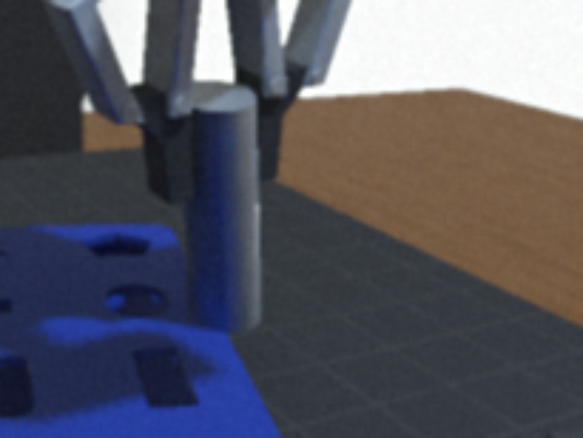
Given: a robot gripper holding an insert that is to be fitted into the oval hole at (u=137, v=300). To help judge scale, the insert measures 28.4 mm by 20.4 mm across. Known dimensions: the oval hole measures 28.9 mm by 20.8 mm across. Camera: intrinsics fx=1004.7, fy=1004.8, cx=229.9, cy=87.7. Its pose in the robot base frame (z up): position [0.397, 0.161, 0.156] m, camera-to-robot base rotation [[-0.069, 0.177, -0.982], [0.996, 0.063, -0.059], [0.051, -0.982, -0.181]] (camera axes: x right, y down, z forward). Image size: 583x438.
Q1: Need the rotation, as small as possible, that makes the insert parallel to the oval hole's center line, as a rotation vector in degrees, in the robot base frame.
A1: [-4, -10, 0]

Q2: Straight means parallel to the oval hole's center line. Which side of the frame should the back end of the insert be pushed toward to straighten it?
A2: Right

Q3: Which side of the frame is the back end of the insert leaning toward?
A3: Left

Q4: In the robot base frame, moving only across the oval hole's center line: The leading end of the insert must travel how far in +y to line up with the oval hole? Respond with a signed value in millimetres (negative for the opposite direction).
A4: -28

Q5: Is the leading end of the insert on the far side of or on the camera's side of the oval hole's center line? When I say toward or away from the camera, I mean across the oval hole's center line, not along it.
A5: Camera's side

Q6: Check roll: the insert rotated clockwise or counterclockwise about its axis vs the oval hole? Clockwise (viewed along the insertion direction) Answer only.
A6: Counterclockwise

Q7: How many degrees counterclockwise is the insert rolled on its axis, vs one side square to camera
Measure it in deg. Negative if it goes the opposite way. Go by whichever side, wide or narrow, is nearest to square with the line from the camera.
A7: 31

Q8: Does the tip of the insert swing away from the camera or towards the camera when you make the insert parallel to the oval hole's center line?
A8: Towards

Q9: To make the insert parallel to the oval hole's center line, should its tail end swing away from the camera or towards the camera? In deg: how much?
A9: Away, 10 deg
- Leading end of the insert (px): (223, 308)
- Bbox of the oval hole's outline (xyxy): [104, 283, 170, 318]
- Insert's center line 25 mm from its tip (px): (220, 237)
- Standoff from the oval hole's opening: 2 mm
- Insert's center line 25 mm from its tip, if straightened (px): (227, 231)
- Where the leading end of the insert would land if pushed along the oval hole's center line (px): (223, 316)
